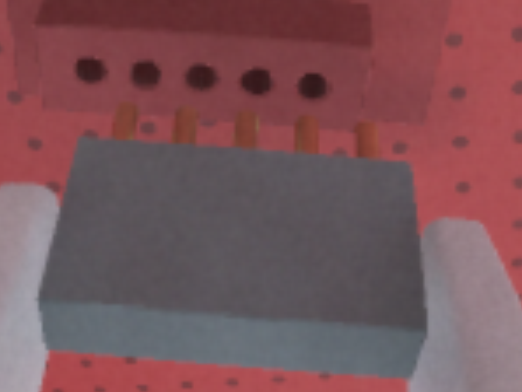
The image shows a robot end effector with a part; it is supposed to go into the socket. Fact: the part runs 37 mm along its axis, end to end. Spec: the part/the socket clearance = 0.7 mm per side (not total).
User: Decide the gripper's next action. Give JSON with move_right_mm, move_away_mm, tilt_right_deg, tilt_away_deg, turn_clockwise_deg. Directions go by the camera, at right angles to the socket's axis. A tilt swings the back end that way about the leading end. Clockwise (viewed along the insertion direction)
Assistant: {"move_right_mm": -6.9, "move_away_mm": 1.8, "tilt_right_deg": 0, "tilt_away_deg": -1, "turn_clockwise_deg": 0}

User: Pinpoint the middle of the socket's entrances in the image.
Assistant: (200, 79)

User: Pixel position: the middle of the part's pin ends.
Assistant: (247, 118)

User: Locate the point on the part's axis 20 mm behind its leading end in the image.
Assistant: (239, 226)

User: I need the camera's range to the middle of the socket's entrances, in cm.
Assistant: 13.7 cm

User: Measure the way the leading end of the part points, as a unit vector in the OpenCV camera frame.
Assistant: [0.10, -0.75, 0.65]

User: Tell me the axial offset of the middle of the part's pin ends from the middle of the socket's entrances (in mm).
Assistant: 10

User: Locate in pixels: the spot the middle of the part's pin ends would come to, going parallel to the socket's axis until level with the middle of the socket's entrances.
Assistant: (250, 74)

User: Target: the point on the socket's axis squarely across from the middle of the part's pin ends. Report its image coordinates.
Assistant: (194, 123)

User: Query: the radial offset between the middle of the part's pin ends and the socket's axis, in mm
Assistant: 7
